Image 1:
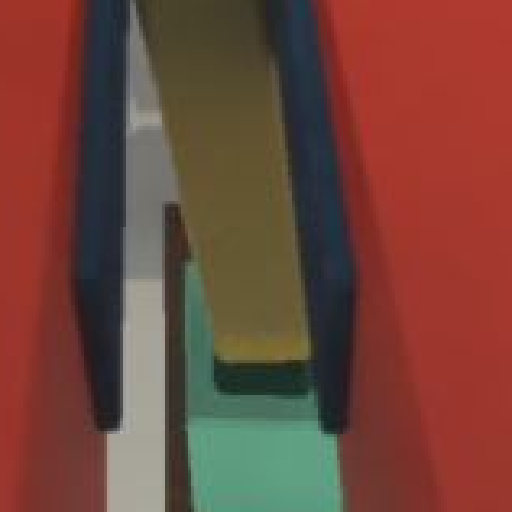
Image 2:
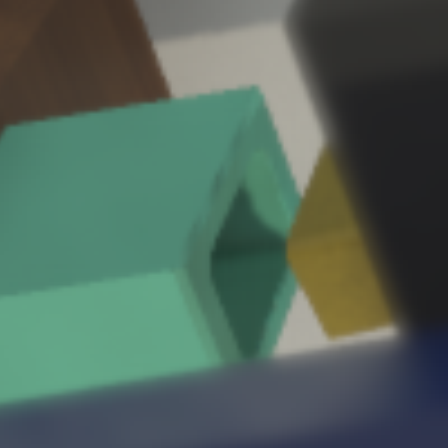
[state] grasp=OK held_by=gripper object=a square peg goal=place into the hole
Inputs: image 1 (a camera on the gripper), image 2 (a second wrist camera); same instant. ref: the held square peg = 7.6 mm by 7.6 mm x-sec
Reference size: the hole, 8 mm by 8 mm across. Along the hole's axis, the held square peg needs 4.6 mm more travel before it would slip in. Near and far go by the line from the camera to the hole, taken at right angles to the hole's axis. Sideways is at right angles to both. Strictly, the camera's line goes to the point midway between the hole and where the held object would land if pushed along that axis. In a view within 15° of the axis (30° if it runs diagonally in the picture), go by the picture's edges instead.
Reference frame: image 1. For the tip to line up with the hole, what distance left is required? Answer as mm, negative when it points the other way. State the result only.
-0.1
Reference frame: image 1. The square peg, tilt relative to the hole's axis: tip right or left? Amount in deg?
right, 4.8 degrees
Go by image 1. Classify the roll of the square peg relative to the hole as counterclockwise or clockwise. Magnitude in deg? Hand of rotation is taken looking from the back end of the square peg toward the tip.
counterclockwise, 0.8 degrees
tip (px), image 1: (259, 307)
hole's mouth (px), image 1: (260, 338)
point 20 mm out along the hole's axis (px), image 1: (260, 198)
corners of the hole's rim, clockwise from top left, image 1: (209, 285), (305, 287), (317, 396), (213, 393)
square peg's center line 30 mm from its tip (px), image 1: (218, 69)
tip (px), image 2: (329, 237)
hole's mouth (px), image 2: (255, 252)
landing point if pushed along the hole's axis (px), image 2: (256, 248)
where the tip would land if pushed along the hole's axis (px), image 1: (260, 336)
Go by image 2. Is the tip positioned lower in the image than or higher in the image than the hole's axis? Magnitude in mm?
higher, 0.1 mm
